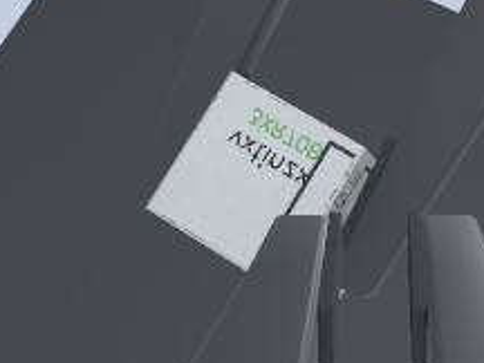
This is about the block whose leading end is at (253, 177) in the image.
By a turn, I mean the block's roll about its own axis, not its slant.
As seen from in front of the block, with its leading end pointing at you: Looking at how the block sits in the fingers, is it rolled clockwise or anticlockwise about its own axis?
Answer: Clockwise
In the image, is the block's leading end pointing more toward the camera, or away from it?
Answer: Toward
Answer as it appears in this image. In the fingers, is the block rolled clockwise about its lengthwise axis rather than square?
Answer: Yes
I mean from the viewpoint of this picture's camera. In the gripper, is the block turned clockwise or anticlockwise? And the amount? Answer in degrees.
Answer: 5 degrees clockwise
